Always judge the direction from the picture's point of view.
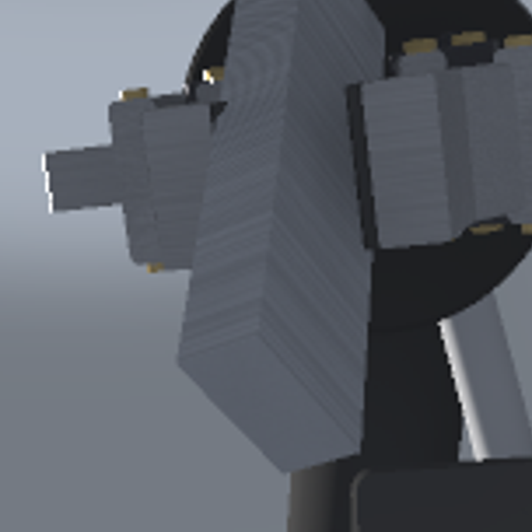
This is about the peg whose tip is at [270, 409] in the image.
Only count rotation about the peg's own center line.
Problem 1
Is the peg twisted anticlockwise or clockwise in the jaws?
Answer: Anticlockwise
